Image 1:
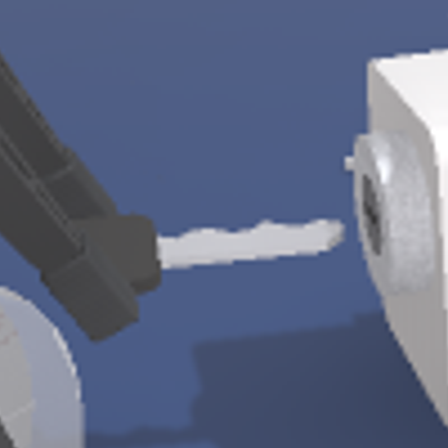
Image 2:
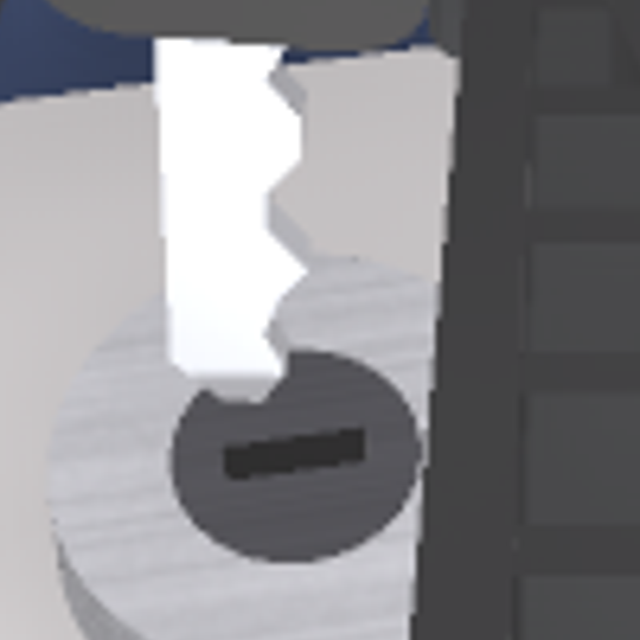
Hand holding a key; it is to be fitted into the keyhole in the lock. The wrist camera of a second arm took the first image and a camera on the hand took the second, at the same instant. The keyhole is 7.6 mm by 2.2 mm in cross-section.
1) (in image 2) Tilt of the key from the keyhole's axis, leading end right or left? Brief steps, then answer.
Leading end at [244, 385]
20 mm back along its center line: [238, 142]
If it were straight, that would be at [222, 143]
The difference has a component of 15.6 px right
At about 20.94 px/mm, that's 15.6 / 20.94 = 0.7 mm
Its tail end leans asin(0.7 / 20) = 2° that way, so its leading end points left
Answer: left

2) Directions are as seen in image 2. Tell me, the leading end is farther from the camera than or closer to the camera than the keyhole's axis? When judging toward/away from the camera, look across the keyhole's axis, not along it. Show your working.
Image 2: leading end at [244, 385], keyhole at [296, 454]
Image 1: leading end at [342, 230], keyhole at [371, 215]
Let g be the gap along the axis, d the offset away from image 2's camera, and s the offset to the right in image 2
s ≈ -2.4 mm
In image 2 it looks 3.7 mm out along the axis: 0.56 g + 0.83 d + 0.01 s = 3.7
In image 1 it looks 4.9 mm out along the axis: 0.98 g + 0.08 d + 0.16 s = 4.9
Solving: g = 5.3 mm, d = 0.9 mm
Answer: farther

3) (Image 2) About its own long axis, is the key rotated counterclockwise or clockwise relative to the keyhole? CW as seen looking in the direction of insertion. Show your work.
Across its leading end, its midline runs from [223, 384] to [265, 387]
Matched to the keyhole, that would run from [223, 388] to [265, 383]
So it's rolled about 14° clockwise
Answer: clockwise
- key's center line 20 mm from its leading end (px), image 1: [215, 244]
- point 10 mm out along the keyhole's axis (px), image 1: [308, 223]
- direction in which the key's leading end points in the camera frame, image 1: [0.98, -0.12, -0.13]
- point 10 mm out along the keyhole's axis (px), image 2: [287, 341]
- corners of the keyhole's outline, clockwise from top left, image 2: [222, 447], [364, 426], [370, 461], [226, 482]
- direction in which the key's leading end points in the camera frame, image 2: [-0.05, 0.72, 0.69]
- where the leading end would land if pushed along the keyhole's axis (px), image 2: [249, 444]
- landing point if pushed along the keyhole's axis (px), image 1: [375, 226]

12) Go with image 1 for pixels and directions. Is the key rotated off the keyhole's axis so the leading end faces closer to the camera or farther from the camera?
closer

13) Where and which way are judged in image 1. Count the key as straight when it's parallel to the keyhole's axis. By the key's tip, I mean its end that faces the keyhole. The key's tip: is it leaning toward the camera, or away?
toward
